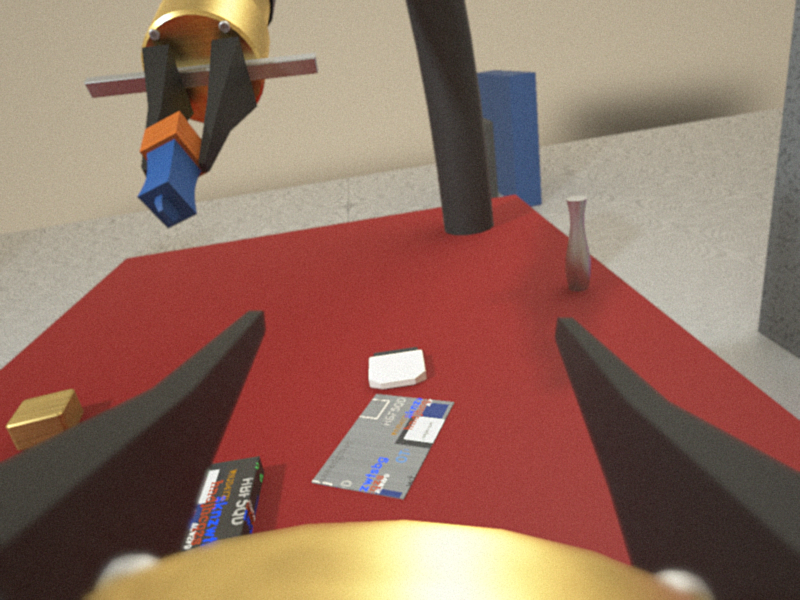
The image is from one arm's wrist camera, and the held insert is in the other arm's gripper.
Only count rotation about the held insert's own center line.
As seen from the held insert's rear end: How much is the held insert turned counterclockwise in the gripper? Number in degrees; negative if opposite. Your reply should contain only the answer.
-18.9
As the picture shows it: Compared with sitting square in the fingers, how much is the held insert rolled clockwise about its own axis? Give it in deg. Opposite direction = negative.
-18.9
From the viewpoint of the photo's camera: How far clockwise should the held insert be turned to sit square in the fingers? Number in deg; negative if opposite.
18.9
